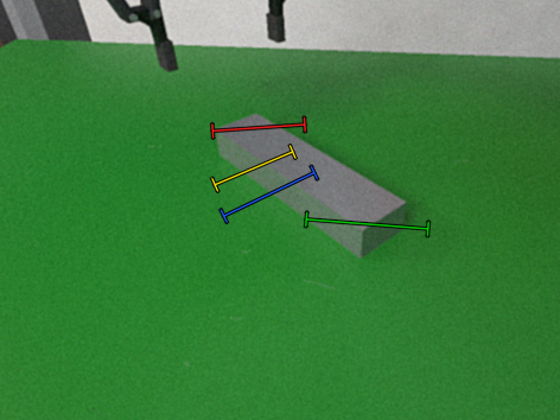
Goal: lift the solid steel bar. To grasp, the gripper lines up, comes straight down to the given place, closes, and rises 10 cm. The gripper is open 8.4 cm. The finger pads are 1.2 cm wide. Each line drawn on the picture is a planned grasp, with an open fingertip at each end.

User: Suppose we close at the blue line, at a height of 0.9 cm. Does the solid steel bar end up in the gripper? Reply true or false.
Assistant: false
